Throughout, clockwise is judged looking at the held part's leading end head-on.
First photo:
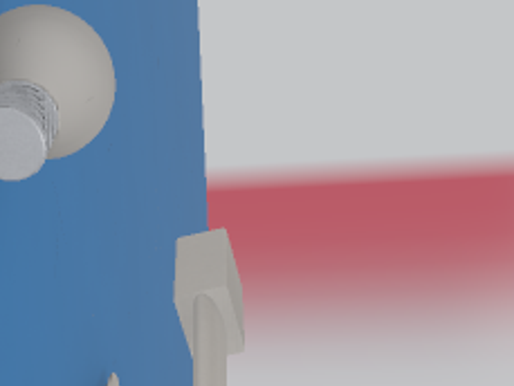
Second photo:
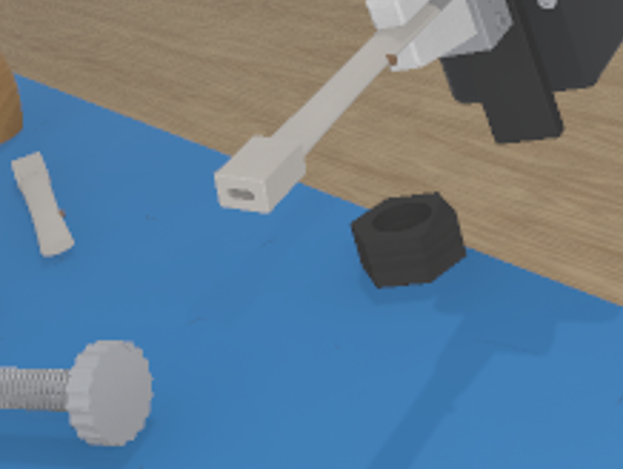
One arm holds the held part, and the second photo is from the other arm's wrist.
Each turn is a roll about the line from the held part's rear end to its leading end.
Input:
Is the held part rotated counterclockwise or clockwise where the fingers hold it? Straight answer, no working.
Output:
clockwise
